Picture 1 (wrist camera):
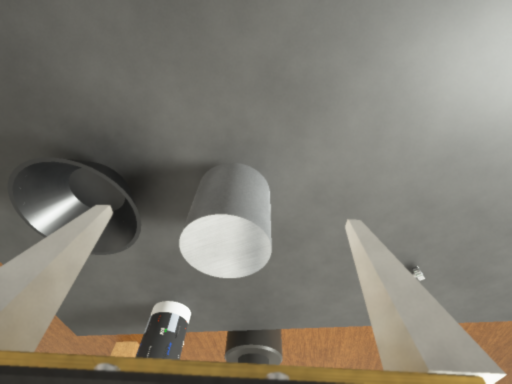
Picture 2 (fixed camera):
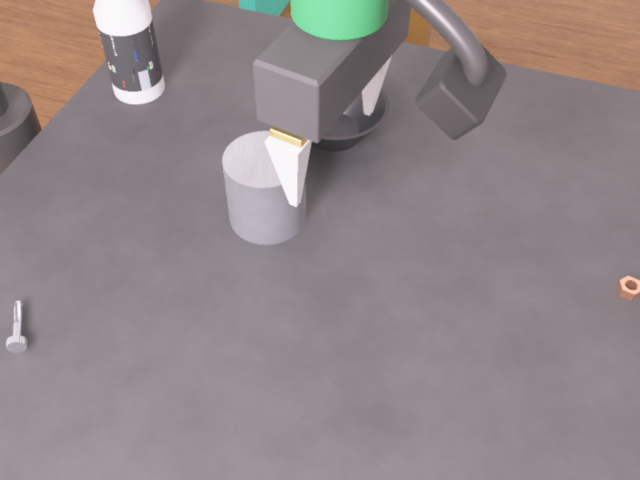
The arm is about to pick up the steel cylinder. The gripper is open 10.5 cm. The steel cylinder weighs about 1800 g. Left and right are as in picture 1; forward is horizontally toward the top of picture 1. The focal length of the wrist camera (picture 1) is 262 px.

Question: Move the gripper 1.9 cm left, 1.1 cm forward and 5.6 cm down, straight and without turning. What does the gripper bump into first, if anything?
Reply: Nothing

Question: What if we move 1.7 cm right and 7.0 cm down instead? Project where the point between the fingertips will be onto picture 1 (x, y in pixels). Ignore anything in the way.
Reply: (266, 147)

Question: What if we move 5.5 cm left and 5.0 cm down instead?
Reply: (147, 160)

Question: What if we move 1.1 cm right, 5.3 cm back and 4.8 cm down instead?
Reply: (255, 228)

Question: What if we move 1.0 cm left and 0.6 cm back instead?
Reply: (207, 225)
